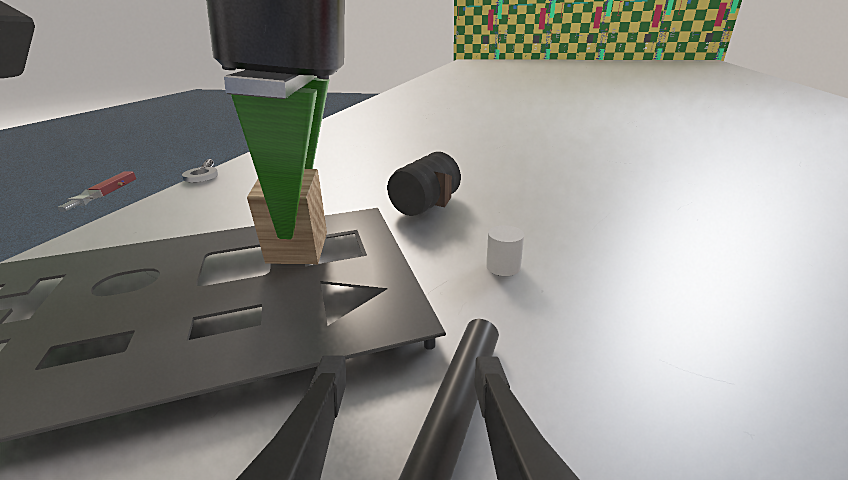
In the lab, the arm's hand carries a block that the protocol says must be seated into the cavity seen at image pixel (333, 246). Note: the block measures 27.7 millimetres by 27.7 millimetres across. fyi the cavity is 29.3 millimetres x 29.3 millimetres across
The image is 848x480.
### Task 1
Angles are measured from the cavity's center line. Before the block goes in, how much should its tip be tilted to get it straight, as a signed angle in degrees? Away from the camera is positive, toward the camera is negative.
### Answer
-10°
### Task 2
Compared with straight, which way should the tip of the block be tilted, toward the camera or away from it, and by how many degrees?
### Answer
Toward the camera, 10°
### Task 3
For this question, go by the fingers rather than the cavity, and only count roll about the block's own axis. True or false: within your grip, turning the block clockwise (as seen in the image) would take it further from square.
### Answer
True
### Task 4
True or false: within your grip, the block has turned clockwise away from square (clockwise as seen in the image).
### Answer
True
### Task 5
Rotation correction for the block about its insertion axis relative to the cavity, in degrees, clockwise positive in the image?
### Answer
-17
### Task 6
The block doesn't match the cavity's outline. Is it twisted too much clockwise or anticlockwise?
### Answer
clockwise
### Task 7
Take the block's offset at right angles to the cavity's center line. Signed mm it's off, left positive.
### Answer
19 mm
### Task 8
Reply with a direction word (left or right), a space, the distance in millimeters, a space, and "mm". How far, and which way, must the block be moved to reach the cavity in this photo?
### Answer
right 19 mm
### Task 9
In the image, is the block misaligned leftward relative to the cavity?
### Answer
Yes
